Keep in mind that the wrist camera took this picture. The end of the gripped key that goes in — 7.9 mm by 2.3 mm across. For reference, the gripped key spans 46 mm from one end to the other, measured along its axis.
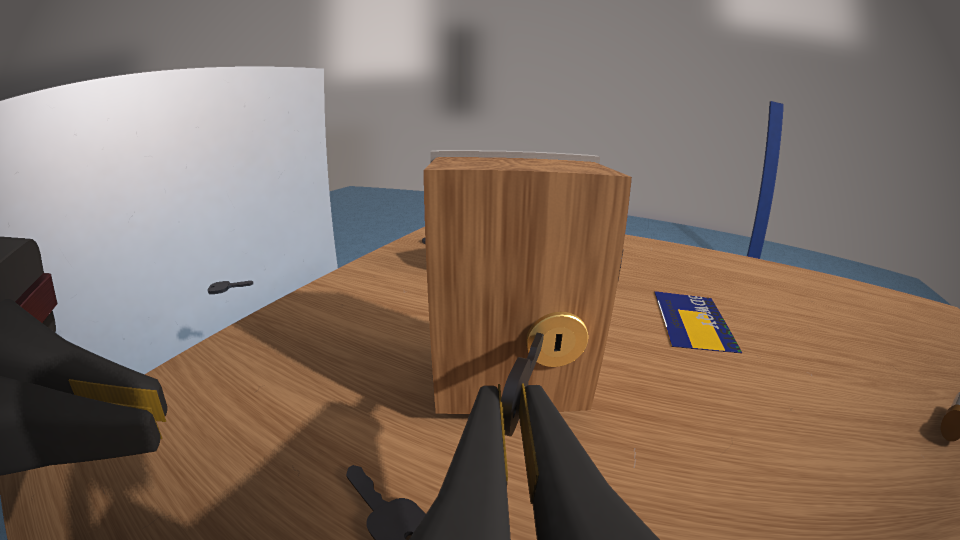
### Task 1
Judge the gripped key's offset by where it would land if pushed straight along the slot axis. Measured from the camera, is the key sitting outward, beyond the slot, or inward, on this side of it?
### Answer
Inward
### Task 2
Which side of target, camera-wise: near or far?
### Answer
Near.
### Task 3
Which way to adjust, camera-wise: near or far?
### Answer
Far.
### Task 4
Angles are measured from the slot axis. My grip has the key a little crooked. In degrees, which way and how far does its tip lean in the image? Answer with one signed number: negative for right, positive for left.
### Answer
-20°
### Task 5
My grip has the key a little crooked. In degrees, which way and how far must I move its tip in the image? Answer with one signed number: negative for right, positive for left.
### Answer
20°
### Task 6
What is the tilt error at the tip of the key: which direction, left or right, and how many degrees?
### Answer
Right, 20°
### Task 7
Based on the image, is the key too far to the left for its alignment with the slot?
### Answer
Yes
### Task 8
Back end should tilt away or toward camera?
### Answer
away
